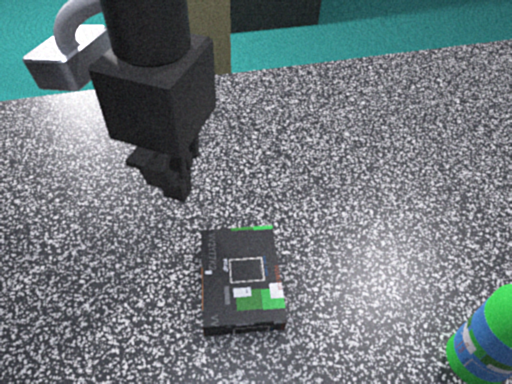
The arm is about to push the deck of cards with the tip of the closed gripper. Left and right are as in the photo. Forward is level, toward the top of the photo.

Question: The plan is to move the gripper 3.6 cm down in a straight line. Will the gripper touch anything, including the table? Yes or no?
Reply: Yes
